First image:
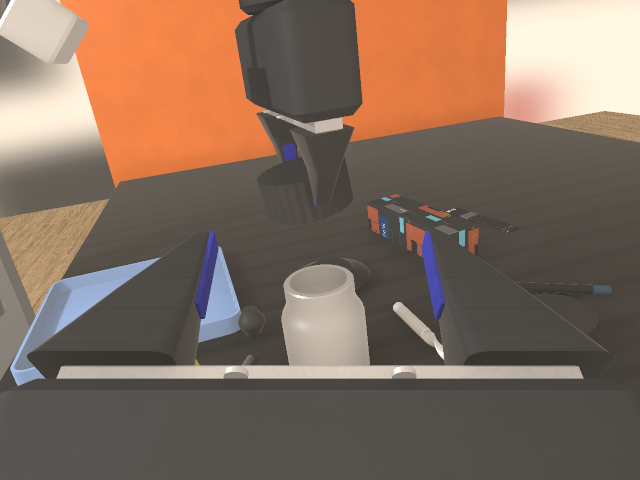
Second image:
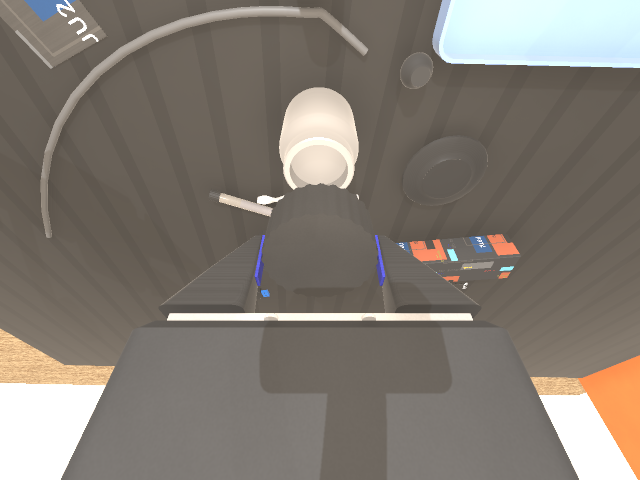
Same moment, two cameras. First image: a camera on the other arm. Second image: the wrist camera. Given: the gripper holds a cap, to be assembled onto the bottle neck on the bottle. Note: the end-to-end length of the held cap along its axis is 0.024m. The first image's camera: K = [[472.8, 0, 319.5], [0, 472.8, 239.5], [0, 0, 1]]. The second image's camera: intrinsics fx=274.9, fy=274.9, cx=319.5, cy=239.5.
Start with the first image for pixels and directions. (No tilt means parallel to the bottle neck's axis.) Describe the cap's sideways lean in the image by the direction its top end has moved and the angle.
Left, 6°
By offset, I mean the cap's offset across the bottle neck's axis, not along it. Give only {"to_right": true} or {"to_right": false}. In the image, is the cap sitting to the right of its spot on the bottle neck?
{"to_right": true}
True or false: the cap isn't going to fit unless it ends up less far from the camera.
True
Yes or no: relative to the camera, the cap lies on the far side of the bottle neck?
Yes
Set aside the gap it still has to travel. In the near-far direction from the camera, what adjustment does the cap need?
Move it nearer the camera.
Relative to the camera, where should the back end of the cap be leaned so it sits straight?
Away from the camera
